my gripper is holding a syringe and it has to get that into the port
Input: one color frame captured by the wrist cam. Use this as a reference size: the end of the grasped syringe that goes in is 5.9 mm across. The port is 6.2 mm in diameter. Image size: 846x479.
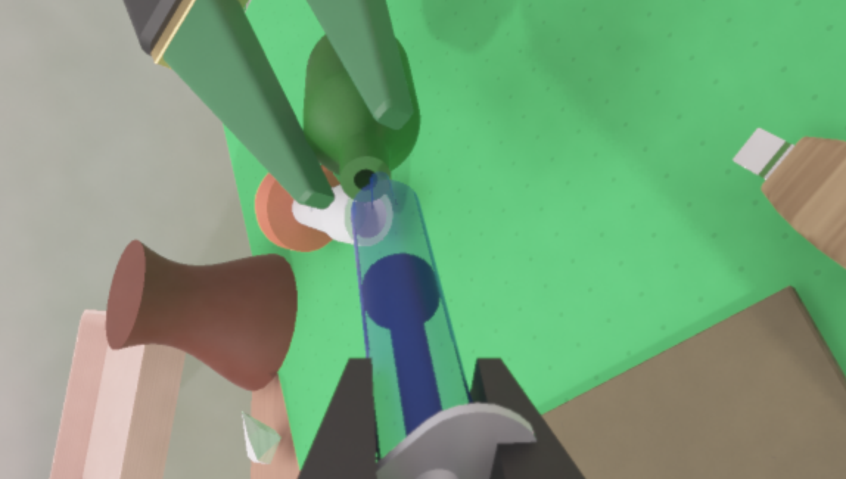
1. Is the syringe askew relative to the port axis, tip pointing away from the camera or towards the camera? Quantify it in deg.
away, 1.4°
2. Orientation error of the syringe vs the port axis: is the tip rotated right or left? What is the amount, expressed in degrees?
left, 2.2°
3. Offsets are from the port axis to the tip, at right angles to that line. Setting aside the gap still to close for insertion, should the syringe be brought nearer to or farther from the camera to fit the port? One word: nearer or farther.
farther
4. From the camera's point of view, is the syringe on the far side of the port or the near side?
The near side
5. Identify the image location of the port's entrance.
(365, 179)
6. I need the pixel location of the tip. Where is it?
(379, 180)
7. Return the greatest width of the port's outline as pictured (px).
24 px
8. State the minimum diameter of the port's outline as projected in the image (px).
21 px
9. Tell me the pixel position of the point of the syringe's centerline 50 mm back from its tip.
(403, 306)
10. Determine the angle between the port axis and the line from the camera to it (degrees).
30.1°
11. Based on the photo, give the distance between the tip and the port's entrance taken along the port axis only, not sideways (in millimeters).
4.1 mm
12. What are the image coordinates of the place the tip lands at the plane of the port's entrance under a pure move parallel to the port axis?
(378, 171)
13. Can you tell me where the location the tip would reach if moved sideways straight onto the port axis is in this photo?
(366, 188)
